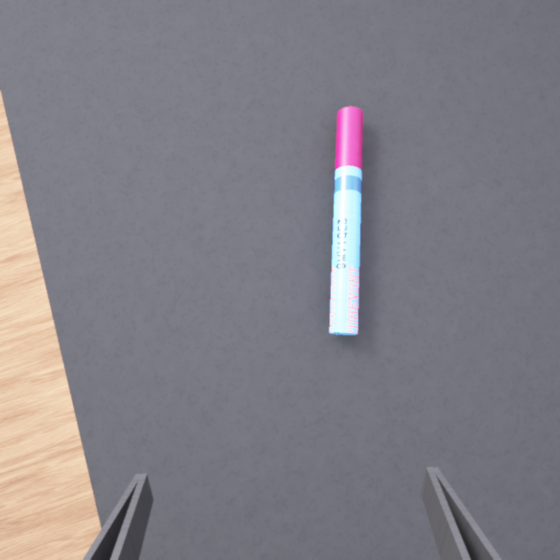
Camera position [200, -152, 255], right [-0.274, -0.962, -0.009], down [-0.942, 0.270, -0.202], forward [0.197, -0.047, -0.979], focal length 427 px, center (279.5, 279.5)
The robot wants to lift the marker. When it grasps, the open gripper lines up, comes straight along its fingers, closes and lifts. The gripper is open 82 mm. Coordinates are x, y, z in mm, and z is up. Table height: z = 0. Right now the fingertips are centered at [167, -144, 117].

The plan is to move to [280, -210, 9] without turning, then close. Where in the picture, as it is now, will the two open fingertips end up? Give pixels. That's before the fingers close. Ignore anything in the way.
[271, 213] and [406, 210]

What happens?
It's held firmly, and lifts cleanly.

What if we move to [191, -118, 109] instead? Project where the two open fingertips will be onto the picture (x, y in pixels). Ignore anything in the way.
[63, 426] and [314, 420]

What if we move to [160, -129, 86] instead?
[140, 494] and [364, 489]

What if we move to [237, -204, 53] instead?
[280, 265] and [449, 261]
